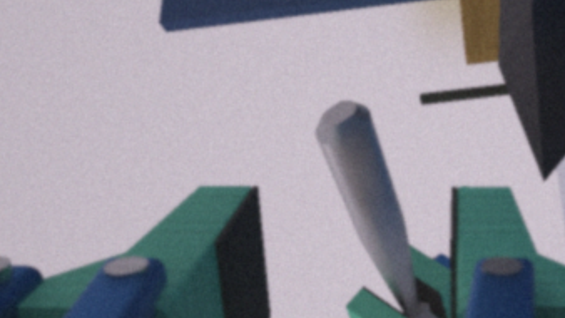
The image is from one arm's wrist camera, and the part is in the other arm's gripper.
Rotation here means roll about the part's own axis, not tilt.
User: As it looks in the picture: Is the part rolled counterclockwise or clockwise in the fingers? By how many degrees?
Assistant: Clockwise, 12 deg
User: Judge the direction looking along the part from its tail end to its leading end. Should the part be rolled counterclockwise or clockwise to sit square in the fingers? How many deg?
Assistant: Clockwise, 12 deg
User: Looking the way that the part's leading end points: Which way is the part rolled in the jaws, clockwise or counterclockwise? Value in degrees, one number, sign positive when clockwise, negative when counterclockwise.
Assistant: -12
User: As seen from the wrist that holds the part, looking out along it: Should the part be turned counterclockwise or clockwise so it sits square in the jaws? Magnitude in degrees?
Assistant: Clockwise, 12 deg
